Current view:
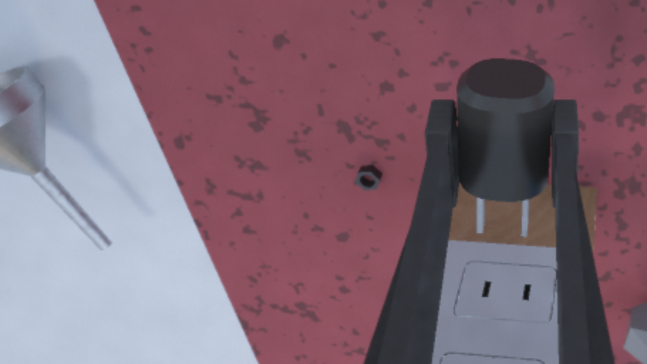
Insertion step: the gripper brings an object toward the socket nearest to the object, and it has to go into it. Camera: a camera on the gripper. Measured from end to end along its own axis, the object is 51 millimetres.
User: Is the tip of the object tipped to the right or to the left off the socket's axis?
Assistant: Left
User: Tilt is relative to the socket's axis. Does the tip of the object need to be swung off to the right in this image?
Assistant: Yes.
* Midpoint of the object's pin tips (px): (503, 228)
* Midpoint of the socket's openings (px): (506, 290)
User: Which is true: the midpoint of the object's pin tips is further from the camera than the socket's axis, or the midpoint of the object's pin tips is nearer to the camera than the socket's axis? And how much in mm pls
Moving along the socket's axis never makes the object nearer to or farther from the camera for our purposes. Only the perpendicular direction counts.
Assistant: Nearer, 1.7 mm
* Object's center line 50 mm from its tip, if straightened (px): (497, 79)
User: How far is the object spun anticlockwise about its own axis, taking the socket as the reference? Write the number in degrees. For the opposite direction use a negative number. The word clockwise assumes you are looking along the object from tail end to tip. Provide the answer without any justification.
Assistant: 3
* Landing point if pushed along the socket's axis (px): (505, 294)
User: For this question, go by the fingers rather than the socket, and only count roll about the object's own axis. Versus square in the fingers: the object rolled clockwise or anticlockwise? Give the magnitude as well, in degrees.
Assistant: Clockwise, 3°
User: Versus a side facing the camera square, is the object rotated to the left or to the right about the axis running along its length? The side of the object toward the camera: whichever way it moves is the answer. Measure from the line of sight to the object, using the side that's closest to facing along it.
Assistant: Left
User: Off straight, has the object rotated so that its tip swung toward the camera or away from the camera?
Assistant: Away from the camera
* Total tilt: 3°
